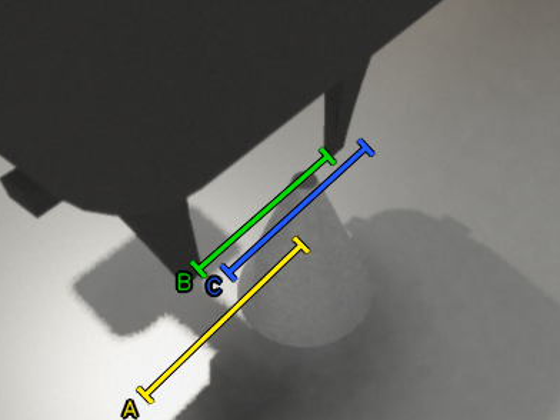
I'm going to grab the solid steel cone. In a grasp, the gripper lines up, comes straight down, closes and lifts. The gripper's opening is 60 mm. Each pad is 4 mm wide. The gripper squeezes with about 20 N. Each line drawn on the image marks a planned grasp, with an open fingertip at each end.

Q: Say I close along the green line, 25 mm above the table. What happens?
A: The fingers miss it, and close on air.
